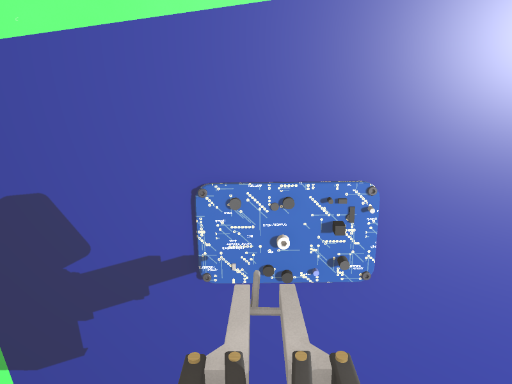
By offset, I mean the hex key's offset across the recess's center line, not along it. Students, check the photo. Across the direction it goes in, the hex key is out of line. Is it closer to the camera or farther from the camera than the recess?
Farther
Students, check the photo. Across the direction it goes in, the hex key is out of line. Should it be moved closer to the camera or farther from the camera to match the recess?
Closer
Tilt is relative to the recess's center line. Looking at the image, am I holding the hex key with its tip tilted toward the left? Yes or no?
No
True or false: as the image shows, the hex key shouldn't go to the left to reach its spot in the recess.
True
